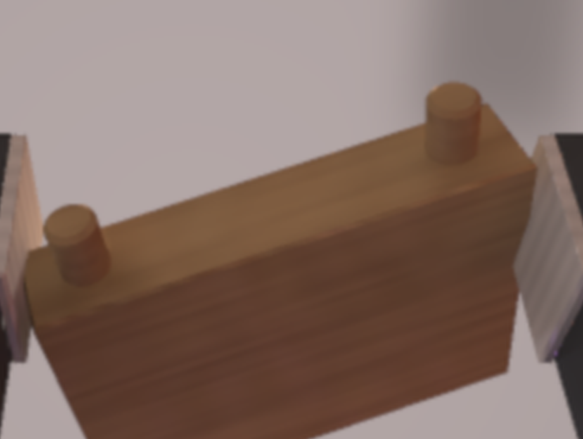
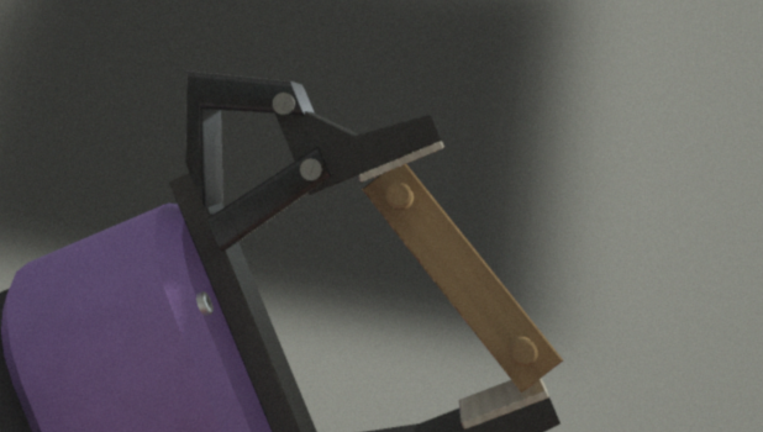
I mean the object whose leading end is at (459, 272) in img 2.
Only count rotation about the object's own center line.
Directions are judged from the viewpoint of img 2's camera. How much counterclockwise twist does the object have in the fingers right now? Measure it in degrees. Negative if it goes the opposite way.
16
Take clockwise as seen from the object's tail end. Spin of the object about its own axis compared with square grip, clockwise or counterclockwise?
Clockwise
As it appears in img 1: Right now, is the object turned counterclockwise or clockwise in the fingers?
Counterclockwise
